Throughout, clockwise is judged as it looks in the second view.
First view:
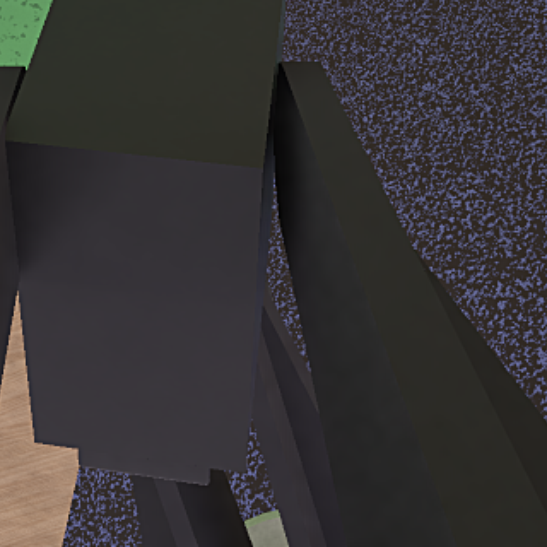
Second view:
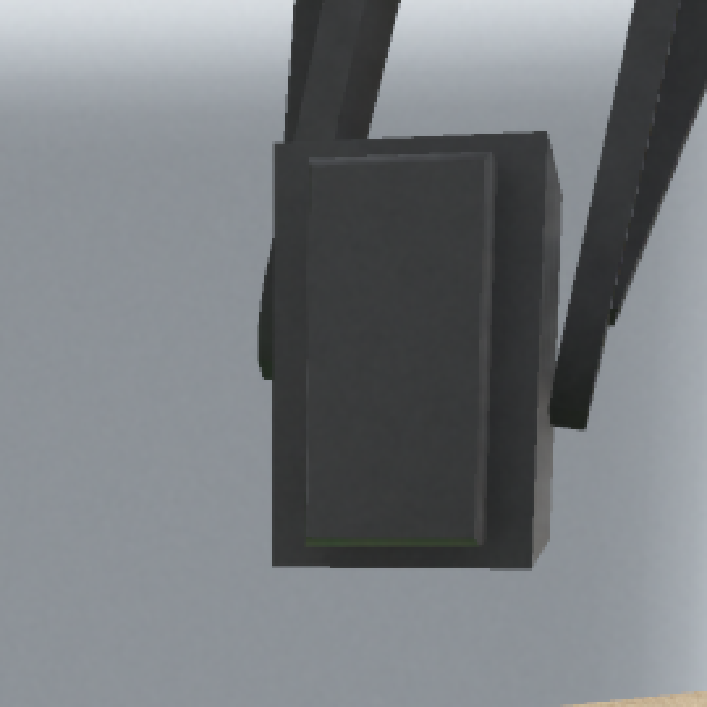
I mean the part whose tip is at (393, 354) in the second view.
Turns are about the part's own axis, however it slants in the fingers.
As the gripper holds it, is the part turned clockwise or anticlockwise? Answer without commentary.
Anticlockwise
